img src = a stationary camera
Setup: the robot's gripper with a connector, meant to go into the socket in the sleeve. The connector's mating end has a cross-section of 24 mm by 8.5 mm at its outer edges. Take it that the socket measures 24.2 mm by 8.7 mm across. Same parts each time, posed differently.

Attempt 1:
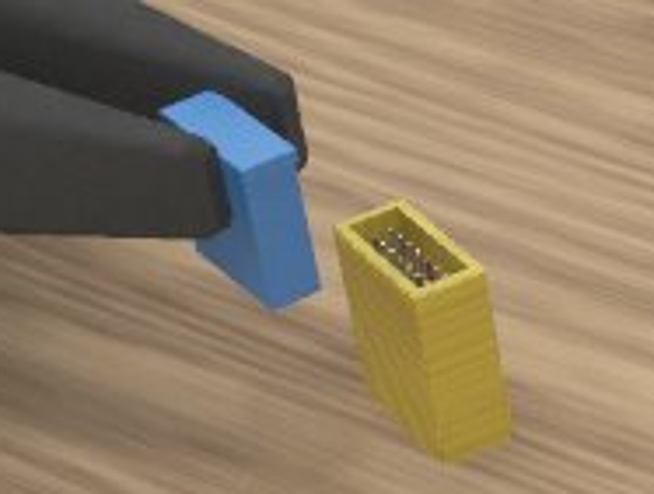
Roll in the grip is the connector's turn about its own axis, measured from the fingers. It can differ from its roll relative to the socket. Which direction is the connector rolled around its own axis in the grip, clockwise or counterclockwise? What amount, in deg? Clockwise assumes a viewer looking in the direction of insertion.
22 degrees clockwise

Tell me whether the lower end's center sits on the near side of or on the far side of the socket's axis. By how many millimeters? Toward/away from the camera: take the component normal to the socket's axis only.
8.4 mm to the near side

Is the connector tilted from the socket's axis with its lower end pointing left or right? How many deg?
0 degrees
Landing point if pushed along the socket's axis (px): (265, 302)
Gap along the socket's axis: 5.3 mm

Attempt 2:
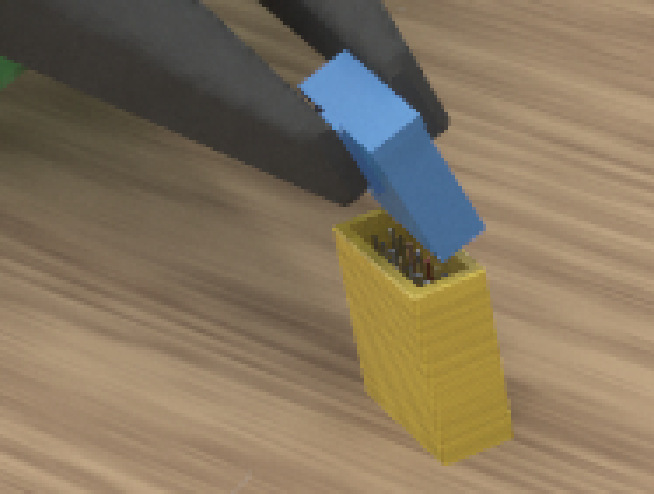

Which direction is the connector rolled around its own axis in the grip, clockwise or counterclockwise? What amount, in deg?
0 degrees

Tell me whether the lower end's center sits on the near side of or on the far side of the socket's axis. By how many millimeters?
0.2 mm to the far side

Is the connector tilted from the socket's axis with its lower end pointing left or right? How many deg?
18 degrees right
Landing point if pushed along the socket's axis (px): (434, 241)
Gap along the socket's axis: 4.6 mm

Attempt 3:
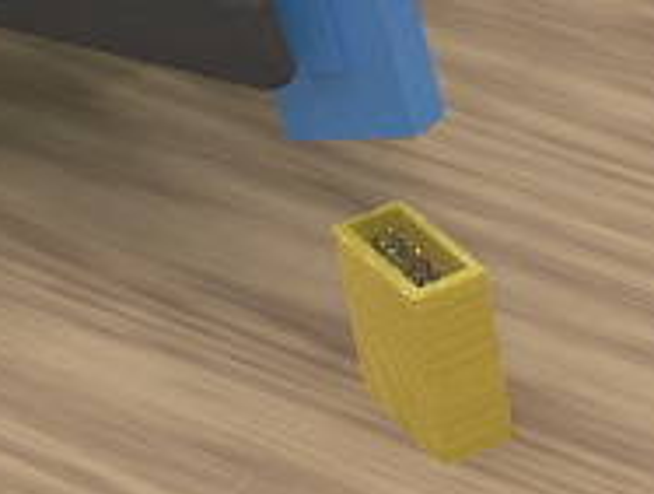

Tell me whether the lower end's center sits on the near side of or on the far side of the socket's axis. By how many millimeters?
7.8 mm to the far side

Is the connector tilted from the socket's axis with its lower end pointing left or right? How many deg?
4 degrees right
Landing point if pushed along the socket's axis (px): (384, 225)
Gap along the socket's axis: 16.4 mm

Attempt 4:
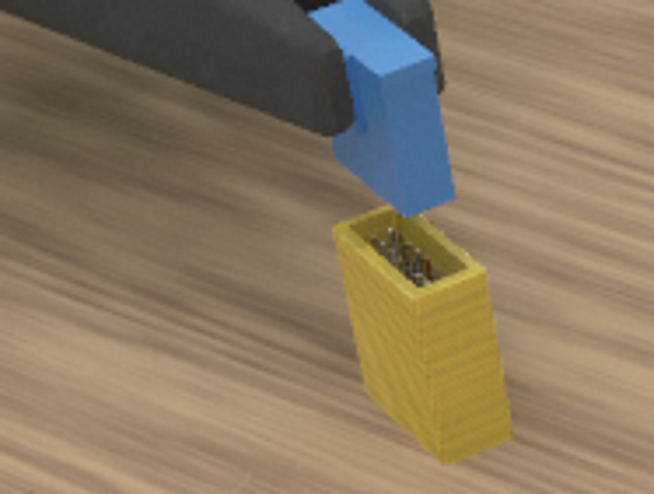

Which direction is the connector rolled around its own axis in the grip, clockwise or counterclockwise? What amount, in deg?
0 degrees

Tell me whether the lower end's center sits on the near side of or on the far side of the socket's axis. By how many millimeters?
0.0 mm

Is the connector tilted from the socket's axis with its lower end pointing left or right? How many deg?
0 degrees
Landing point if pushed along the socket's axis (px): (407, 246)
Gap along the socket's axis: 11.5 mm
